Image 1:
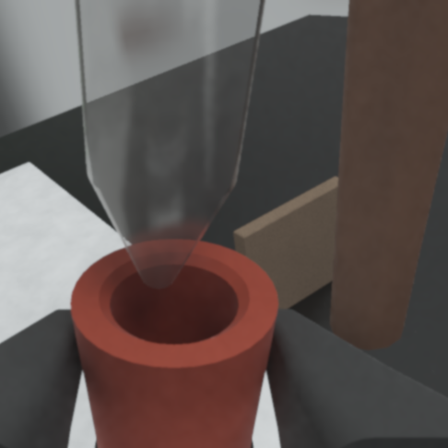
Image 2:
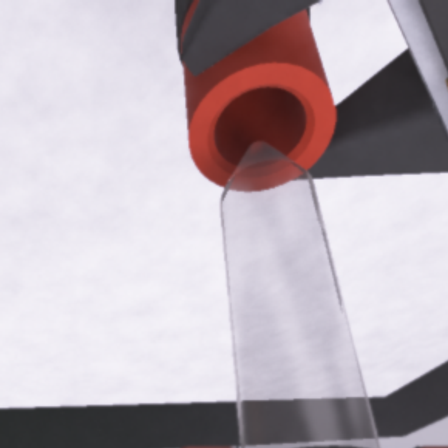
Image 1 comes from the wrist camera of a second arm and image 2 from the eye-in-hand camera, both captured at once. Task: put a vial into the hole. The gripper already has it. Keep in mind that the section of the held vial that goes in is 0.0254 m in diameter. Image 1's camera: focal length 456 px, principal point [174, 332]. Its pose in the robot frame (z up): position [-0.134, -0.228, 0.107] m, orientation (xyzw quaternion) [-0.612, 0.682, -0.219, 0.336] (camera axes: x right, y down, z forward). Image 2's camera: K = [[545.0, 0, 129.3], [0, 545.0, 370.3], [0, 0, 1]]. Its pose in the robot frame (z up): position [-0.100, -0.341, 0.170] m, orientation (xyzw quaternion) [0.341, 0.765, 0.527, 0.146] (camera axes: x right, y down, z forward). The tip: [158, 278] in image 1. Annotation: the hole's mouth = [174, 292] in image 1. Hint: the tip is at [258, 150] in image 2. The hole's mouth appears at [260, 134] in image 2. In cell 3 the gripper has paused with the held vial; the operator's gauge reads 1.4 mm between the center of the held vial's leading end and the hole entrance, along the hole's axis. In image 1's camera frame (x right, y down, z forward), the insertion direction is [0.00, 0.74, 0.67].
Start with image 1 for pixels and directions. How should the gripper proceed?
Tilt the vial's rear end 3.3 deg left, pivoting on its tip. Move the vial 3.3 mm right and 2.8 mm towards the camera. Then guide it straight in.
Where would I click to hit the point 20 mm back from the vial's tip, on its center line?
[161, 186]
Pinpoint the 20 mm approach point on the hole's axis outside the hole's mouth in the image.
[174, 200]
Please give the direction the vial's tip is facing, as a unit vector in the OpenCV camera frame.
[-0.06, 0.73, 0.69]
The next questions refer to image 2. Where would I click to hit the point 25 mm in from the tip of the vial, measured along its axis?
[267, 206]
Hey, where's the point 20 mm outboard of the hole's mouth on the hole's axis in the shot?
[268, 181]
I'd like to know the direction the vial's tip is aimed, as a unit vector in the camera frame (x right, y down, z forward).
[0.03, -0.82, 0.57]
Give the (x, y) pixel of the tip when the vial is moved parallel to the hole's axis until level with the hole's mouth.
[258, 147]
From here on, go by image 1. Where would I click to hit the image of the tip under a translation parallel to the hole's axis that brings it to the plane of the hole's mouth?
[158, 284]
